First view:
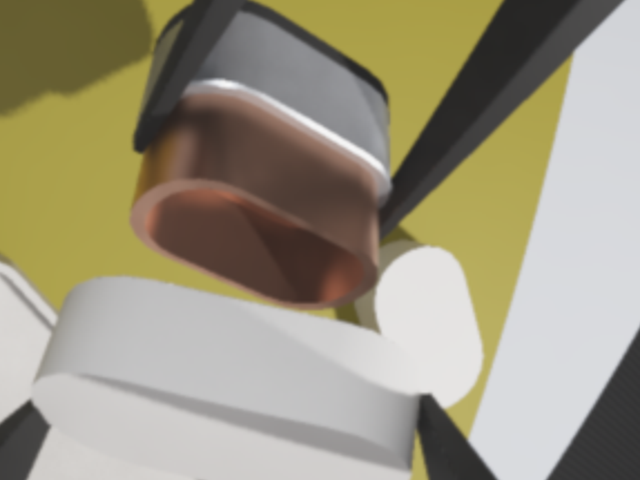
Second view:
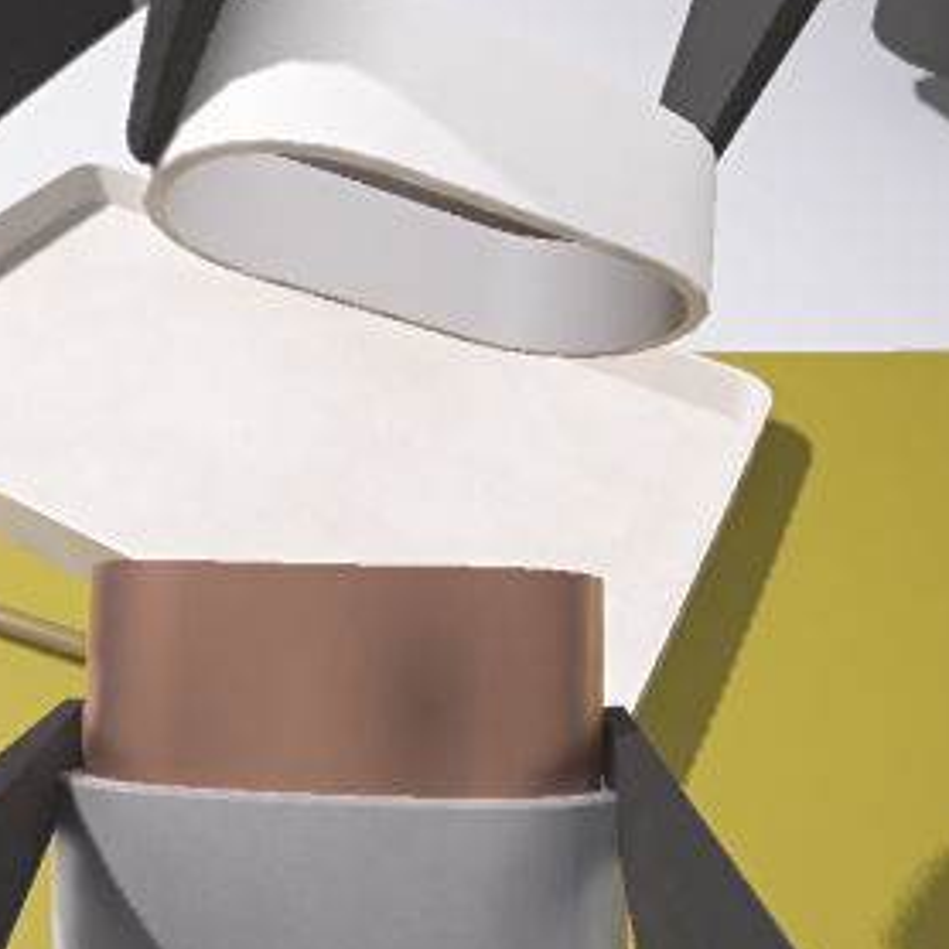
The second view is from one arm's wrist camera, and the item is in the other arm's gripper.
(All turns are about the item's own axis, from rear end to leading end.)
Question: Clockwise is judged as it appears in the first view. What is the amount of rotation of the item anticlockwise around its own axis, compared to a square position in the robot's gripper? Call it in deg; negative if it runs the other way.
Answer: -8.6
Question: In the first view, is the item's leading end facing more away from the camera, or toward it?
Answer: Away
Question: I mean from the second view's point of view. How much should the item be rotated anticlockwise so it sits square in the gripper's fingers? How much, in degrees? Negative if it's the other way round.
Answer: -8.6
